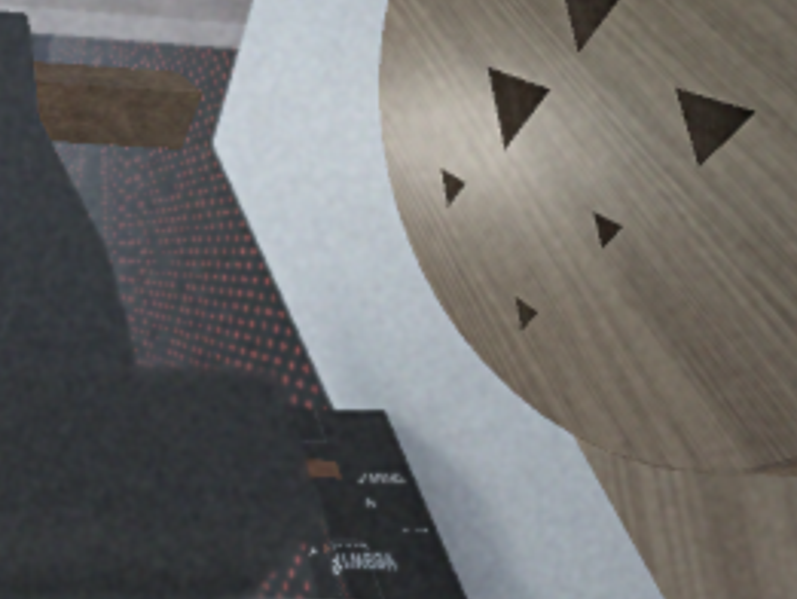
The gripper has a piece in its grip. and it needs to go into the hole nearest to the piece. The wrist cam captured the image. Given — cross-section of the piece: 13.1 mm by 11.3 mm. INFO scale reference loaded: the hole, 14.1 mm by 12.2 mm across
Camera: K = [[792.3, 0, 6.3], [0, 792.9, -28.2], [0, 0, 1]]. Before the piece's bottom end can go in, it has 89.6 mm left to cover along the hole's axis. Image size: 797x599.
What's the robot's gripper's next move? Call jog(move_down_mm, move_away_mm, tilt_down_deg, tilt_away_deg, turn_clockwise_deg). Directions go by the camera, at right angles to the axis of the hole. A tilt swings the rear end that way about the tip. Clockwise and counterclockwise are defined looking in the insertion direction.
jog(-3.2, -3.2, 0, 0, 0)
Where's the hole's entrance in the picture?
(708,122)
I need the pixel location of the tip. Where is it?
(186,104)
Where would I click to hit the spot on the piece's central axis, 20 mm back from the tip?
(64,96)
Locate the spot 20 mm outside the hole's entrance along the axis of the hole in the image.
(599,114)
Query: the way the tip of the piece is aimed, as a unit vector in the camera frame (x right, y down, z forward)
[0.99, 0.08, 0.10]
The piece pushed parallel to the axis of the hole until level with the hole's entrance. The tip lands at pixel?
(691,139)
